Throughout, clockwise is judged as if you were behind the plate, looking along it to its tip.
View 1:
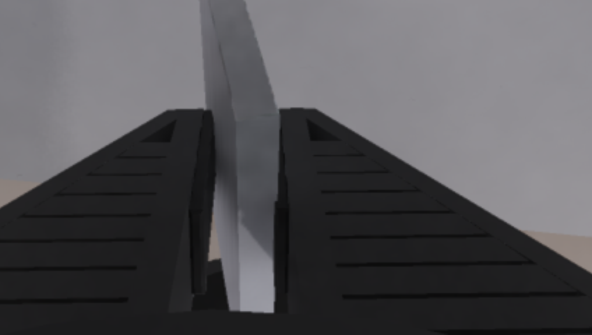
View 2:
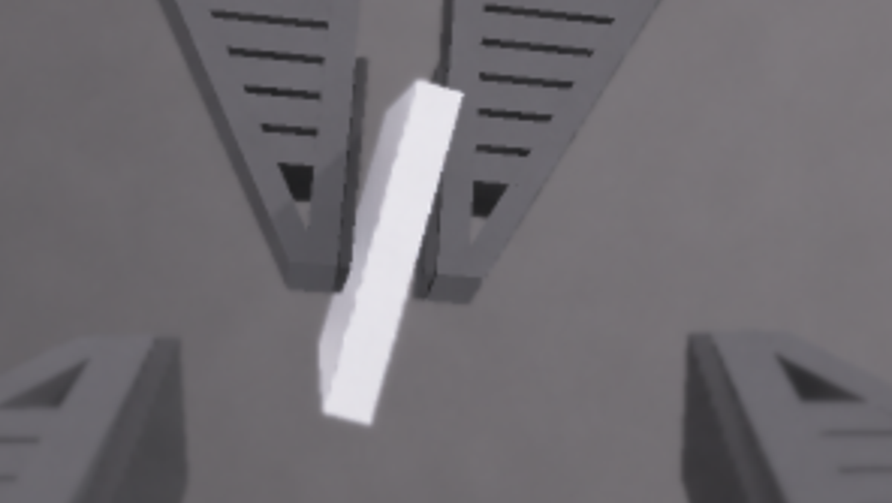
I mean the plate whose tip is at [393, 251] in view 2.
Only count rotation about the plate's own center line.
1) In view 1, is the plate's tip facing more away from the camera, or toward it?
Away
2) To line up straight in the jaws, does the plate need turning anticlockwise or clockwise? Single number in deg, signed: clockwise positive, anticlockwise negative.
11
